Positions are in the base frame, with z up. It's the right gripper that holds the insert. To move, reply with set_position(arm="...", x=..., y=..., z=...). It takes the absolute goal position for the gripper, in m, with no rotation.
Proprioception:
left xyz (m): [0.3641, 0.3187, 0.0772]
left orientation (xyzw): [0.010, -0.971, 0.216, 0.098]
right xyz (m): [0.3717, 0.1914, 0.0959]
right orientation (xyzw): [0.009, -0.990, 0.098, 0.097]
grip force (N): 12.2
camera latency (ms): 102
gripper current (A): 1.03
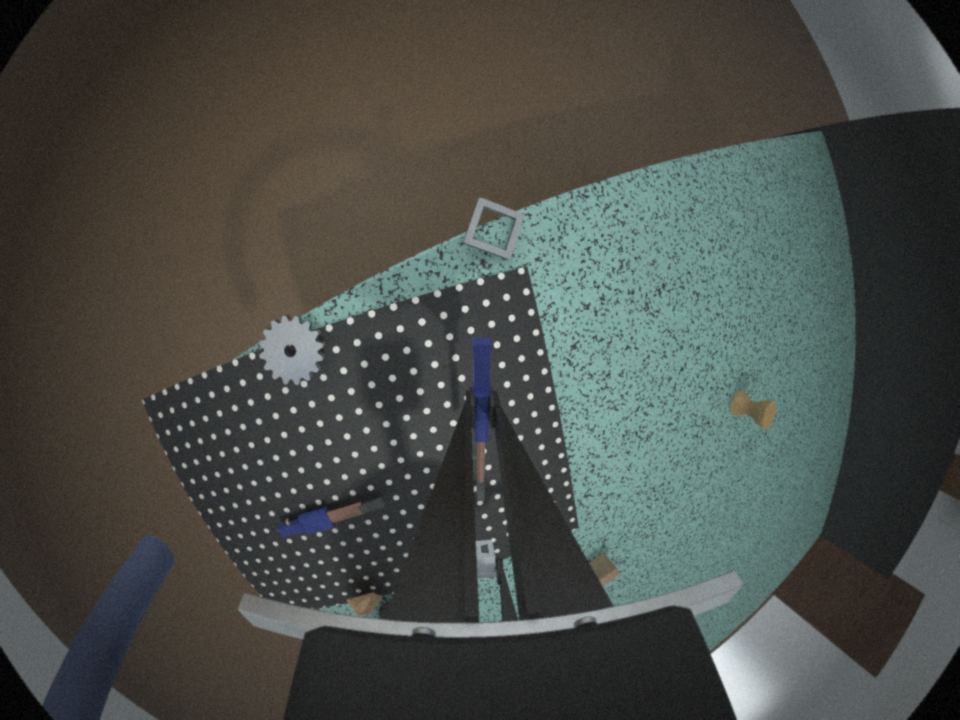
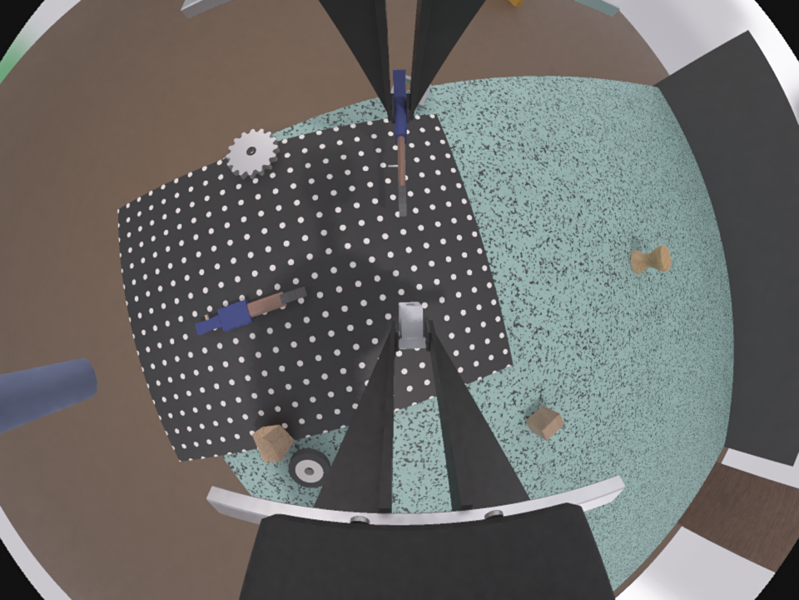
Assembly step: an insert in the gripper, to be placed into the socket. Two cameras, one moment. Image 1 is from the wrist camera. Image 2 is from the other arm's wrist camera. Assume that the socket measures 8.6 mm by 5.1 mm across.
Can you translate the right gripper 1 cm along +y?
set_position(arm="right", x=0.3717, y=0.2014, z=0.0959)
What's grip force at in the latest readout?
12.2 N
